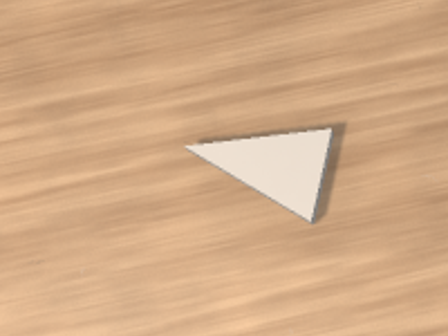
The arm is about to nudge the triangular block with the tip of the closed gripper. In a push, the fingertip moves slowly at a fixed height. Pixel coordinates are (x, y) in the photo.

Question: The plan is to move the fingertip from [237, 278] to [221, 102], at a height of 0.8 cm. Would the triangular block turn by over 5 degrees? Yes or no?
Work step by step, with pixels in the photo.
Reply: In the photo, it goes mostly up.
The center of mass is at [277, 167].
The push's line passes left of the center of mass.
Pushing up, left of the center of mass, turns it clockwise.
Answer: Yes
